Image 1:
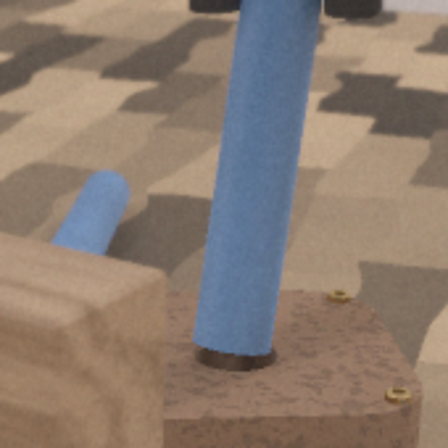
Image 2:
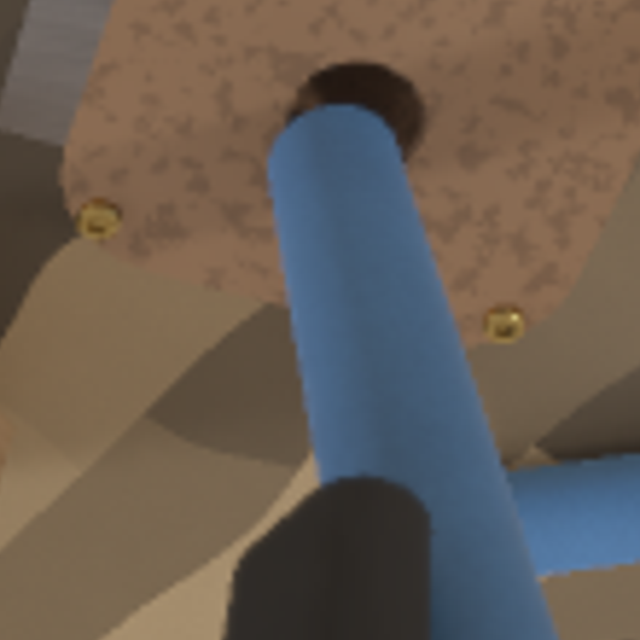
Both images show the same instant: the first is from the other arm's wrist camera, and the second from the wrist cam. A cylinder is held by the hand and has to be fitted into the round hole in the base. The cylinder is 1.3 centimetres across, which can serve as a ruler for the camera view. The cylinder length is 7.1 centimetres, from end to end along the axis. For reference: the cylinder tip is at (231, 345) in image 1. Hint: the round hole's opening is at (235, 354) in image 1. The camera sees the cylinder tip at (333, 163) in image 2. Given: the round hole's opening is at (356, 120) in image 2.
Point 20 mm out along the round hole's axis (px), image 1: (239, 242)
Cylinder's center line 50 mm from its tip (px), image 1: (275, 42)
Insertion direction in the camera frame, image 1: [-0.03, 0.94, 0.34]
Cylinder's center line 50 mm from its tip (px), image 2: (433, 569)
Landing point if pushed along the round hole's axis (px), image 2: (334, 143)
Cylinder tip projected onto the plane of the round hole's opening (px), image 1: (230, 362)

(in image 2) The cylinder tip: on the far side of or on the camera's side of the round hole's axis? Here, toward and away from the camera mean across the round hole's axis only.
Far side

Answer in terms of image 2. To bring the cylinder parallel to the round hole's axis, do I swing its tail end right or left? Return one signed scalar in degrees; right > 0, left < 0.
-10

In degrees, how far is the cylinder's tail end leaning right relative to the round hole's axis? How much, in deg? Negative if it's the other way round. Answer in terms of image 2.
10

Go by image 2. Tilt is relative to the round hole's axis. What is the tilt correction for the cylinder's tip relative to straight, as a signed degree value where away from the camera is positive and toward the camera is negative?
-7°

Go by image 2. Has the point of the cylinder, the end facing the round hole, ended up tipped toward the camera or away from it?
Away from it

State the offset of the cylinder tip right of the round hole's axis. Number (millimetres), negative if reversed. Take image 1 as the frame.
-0.7
